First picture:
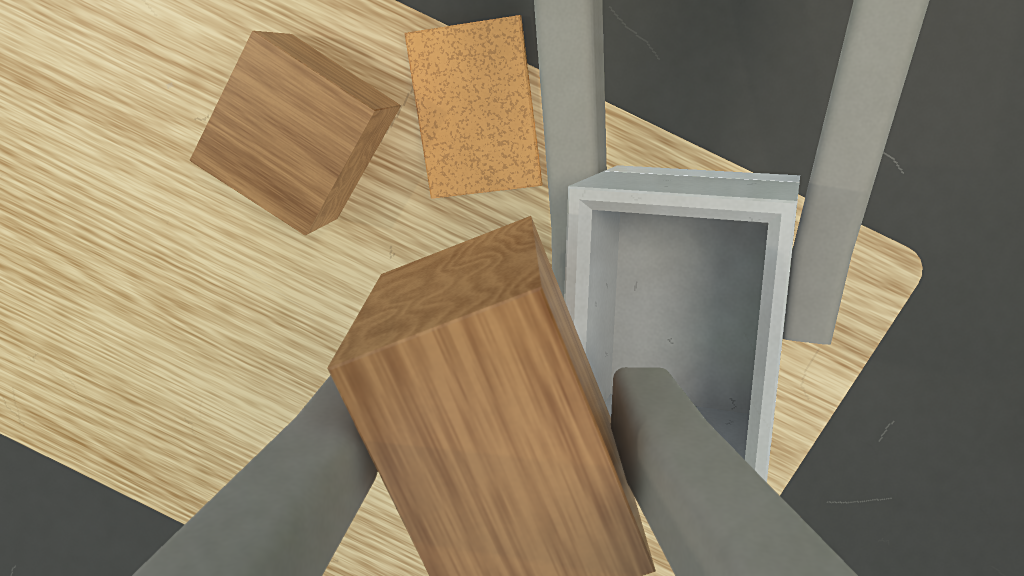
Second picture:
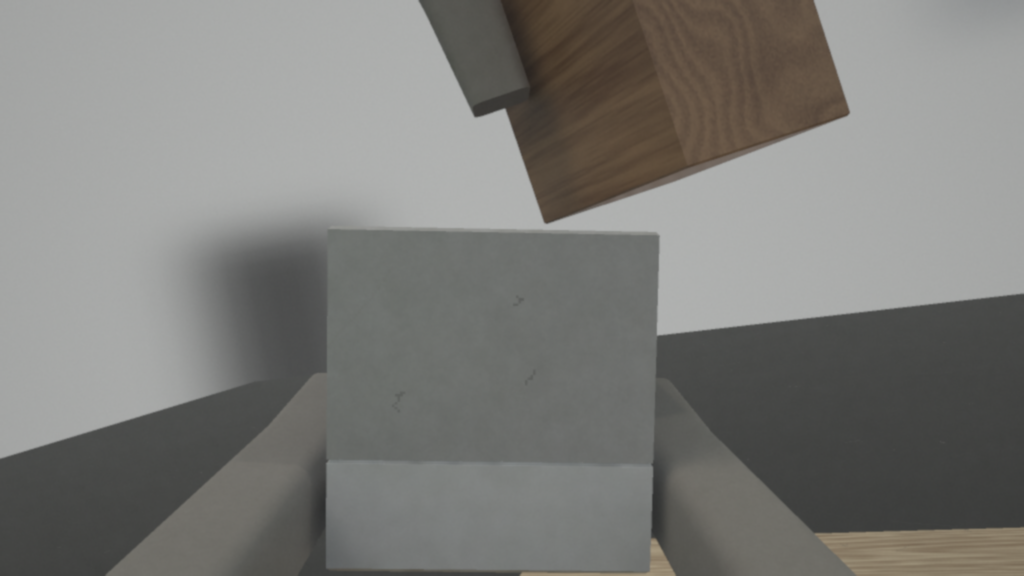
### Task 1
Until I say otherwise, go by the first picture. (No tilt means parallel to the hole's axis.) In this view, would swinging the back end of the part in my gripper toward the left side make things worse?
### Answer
No

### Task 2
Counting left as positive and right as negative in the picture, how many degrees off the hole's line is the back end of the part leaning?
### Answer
-20°

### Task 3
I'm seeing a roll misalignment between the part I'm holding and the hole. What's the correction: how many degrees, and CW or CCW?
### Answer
22° CW

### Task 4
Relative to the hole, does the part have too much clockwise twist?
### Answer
No.

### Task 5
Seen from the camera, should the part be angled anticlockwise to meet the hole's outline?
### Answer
No

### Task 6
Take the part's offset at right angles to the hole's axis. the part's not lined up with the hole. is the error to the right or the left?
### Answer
to the left

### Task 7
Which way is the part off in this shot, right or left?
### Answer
It's off to the left.

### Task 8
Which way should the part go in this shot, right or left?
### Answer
It should go right.

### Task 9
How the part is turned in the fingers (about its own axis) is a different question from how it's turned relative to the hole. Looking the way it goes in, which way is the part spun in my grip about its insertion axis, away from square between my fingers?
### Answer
Counterclockwise

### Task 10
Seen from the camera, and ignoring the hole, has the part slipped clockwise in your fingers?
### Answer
No

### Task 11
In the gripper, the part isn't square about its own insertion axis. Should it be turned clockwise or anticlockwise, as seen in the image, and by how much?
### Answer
clockwise, 22°

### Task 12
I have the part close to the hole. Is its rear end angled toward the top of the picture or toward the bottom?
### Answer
Bottom

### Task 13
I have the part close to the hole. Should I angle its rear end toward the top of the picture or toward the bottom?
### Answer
Top

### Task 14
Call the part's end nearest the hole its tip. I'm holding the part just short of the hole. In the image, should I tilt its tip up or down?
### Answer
Down
